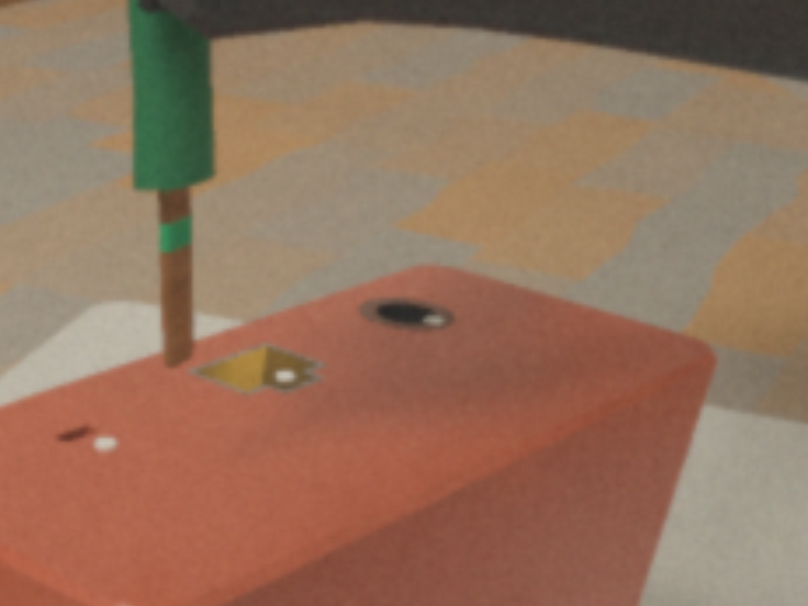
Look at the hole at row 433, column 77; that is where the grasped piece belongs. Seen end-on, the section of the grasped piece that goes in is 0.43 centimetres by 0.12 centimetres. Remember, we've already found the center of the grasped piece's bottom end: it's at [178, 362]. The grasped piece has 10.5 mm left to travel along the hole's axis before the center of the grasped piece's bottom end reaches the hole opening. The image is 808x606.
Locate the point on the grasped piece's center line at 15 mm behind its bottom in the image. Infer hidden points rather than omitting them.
[174, 176]
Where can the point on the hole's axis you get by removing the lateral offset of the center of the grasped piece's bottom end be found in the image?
[84, 324]
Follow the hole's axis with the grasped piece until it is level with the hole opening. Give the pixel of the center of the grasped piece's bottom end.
[166, 475]
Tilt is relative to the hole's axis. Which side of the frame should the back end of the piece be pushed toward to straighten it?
Right
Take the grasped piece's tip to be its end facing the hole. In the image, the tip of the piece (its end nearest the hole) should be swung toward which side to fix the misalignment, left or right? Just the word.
left
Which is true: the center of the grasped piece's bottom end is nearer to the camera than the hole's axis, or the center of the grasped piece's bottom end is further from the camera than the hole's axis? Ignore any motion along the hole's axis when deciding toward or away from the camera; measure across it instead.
nearer
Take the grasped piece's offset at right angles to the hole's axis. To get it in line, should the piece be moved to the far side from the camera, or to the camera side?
To the far side from the camera, 8.1 mm.
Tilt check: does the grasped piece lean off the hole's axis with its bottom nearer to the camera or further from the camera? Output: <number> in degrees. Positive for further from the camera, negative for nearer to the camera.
-5
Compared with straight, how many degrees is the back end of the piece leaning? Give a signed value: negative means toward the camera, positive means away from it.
+5°
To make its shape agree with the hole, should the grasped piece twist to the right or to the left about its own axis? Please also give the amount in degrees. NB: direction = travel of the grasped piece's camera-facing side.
Hard to tell from this view: somewhere between 32° left and 2° right. A closer look or another angle would help.
